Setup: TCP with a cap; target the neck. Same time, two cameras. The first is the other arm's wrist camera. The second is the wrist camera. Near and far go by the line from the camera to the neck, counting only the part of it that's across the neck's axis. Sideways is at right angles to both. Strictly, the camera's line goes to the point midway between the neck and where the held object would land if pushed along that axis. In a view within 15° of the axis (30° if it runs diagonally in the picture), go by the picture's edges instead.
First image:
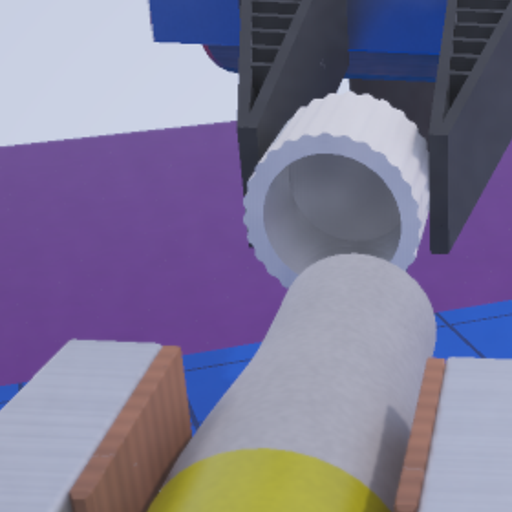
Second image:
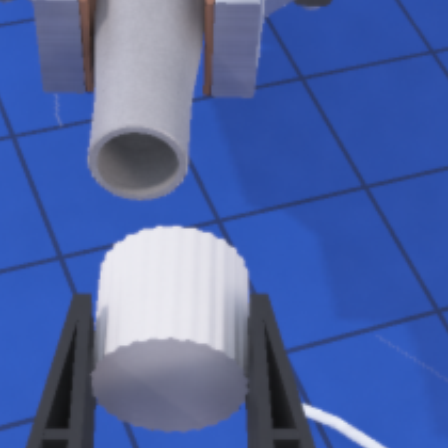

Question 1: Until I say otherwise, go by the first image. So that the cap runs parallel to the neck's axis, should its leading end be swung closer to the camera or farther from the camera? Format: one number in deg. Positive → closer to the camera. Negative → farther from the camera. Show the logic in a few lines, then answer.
Leading end at (332, 222)
20 mm back along its center line: (354, 174)
If it were straight, that would be at (355, 172)
The difference has a component of 1.6 px farther from the camera
At about 6.93 px/mm, that's 1.6 / 6.93 = 0.2 mm
Its tail end leans asin(0.2 / 20) = 1° that way, so its leading end points closer to the camera
Final answer: -1
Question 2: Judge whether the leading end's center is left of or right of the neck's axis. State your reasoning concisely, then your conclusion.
Leading end at (332, 222), neck at (359, 325)
Gap along the axis ≈ 26.6 mm
Pushed straight on, it lands at (292, 306)
Its miss has a component of 69.1 px left
Scale that way ≈ 9.58 px/mm
Offset = 69.1 / 9.58 = 7.2 mm
Final answer: left
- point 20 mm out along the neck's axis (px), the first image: (383, 258)
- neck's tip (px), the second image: (137, 164)
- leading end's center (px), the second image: (174, 278)
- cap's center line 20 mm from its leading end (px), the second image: (169, 386)
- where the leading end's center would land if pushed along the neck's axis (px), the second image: (180, 157)
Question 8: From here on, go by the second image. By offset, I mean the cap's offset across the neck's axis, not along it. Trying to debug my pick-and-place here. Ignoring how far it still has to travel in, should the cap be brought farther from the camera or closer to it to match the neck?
Farther
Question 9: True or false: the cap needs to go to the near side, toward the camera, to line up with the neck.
False
